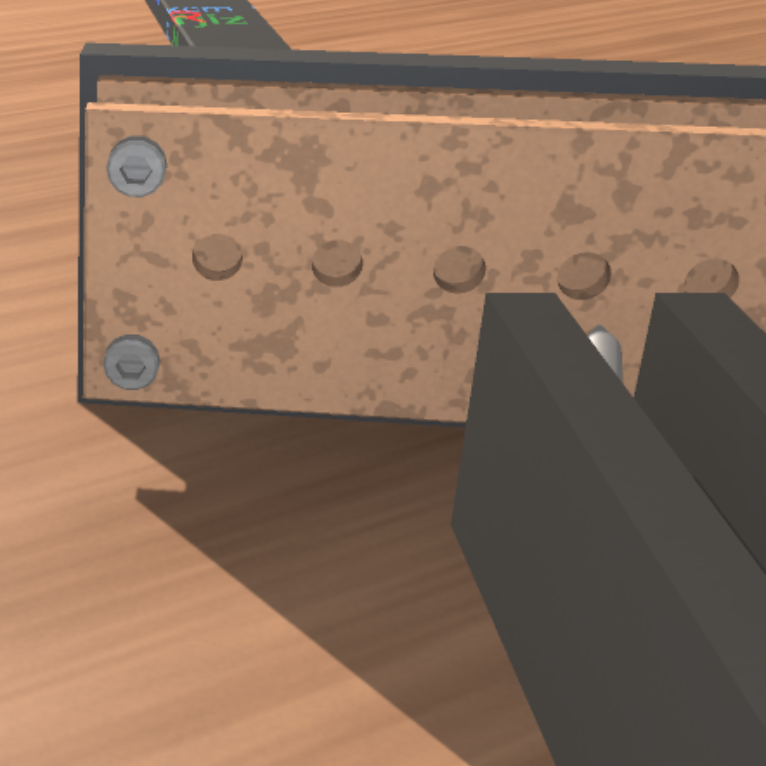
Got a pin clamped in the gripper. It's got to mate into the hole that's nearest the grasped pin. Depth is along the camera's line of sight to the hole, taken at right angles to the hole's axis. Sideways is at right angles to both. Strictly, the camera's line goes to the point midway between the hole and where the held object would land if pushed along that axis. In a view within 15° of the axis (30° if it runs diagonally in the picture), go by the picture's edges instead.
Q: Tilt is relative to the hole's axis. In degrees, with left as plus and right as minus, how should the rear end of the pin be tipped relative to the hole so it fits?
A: -9°

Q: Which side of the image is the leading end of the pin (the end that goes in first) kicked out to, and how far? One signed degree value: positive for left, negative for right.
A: -9°

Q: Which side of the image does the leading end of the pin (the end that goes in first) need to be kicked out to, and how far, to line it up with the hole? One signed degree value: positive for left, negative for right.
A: 9°

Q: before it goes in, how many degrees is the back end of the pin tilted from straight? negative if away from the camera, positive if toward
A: +6°

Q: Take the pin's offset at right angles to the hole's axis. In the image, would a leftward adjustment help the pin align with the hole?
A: No
